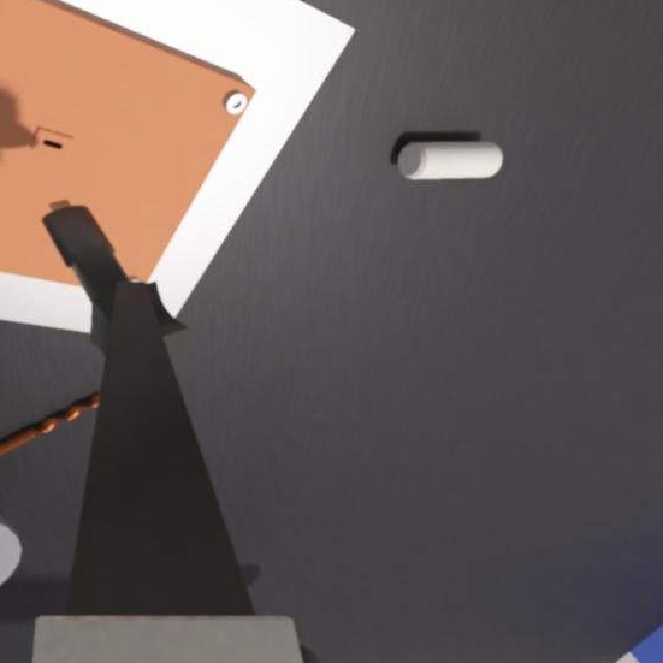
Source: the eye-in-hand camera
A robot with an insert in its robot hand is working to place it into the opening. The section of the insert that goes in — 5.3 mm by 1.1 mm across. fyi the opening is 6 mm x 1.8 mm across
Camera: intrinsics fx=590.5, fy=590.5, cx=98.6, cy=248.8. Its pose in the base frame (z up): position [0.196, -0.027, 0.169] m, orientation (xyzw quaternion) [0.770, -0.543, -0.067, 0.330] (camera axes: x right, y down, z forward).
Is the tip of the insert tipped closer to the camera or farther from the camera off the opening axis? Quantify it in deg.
9° closer
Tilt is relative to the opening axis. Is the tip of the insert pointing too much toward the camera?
Yes
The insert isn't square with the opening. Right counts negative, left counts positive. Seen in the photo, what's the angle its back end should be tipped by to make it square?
6°
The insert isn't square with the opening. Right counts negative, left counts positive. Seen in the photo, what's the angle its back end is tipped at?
-6°
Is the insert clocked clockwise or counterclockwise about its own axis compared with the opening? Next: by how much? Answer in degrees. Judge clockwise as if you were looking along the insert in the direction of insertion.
25° counterclockwise
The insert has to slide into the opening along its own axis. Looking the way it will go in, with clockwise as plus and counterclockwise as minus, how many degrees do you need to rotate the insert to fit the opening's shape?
+25°
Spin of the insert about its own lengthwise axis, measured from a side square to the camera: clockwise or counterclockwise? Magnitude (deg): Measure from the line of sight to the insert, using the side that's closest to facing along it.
23° clockwise
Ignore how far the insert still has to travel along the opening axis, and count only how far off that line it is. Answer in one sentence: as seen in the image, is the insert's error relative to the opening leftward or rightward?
Its error is leftward.
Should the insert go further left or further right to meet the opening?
right
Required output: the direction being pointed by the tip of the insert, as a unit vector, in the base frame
[0.05, 0.19, -0.98]
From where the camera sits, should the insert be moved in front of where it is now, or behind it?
in front
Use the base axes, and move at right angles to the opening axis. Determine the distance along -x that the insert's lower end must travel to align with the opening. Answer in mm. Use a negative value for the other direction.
-6.4
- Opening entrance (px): [52, 144]
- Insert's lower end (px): [58, 202]
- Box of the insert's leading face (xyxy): [48, 198, 67, 206]
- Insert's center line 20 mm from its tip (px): [87, 252]
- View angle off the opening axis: 28°
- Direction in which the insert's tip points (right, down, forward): [-0.40, -0.64, 0.66]
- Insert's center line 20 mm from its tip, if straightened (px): [75, 247]
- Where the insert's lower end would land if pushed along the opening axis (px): [43, 163]
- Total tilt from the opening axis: 11°
